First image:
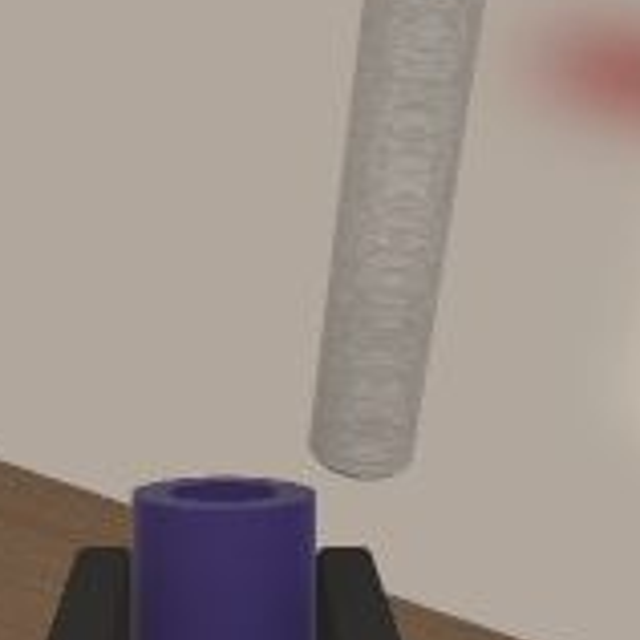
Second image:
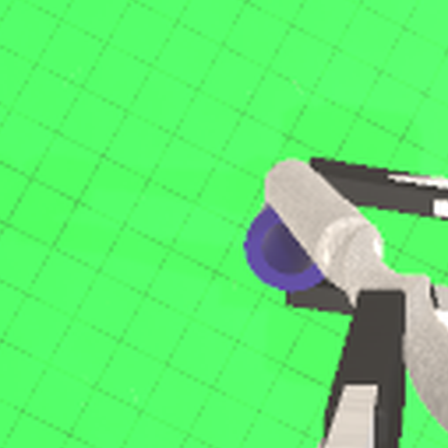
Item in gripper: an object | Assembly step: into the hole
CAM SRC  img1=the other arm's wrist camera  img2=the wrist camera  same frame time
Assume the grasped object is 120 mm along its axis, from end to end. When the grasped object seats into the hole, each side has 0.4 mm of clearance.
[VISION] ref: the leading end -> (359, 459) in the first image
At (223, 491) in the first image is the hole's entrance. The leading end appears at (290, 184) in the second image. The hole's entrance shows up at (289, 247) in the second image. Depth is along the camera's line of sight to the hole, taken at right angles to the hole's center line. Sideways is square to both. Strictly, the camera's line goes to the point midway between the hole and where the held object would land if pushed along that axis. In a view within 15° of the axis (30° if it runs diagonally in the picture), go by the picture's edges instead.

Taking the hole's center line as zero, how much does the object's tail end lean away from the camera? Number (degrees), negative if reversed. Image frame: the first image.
-19
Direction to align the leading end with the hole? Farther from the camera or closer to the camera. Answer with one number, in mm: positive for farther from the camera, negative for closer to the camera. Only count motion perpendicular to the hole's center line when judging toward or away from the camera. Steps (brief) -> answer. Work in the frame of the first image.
The first image: leading end at (359, 459), hole at (223, 491)
The second image: leading end at (290, 184), hole at (289, 247)
Let g be the gap along the axis, d the offset away from the first image's camera, and s the offset to the right in the first image
s ≈ 15.0 mm
In the first image it looks 3.6 mm out along the axis: 0.98 g + 0.17 d - 0.01 s = 3.6
In the second image it looks -6.4 mm across the axis (right is positive): -0.97 d - 0.24 s = -6.4
Solving: g = 3.3 mm, d = 2.9 mm
Final answer: -2.9
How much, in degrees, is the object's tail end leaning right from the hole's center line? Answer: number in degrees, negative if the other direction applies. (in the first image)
6
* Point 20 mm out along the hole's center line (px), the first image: (223, 310)
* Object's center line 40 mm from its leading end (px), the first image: (409, 104)
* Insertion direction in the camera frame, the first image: [0.00, 1.00, 0.05]
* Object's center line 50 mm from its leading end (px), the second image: (346, 246)
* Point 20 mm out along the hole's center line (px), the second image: (273, 277)
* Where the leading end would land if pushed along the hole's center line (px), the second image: (292, 181)
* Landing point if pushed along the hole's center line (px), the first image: (359, 488)
